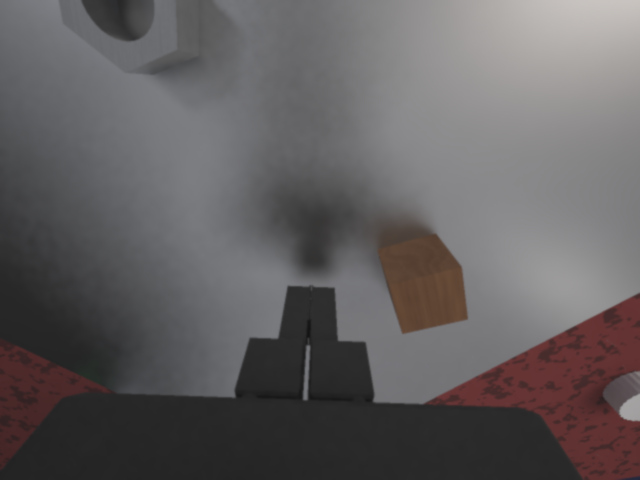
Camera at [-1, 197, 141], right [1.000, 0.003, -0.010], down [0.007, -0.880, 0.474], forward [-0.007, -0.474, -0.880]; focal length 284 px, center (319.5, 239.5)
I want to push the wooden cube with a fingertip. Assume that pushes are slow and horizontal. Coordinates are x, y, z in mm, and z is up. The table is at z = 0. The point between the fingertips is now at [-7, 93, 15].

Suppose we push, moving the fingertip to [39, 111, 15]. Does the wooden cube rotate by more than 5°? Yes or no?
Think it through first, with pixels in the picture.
The push goes from [310, 297] to [396, 270].
In the picture, it goes mostly right.
The center of mass is at [419, 282].
The push's line passes above the center of mass.
Pushing right, above the center of mass, turns it clockwise.
Answer: Yes

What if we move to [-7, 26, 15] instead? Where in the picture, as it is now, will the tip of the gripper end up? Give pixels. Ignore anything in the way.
[312, 374]

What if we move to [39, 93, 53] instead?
[411, 352]

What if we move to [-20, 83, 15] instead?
[289, 310]

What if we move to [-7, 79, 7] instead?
[311, 306]
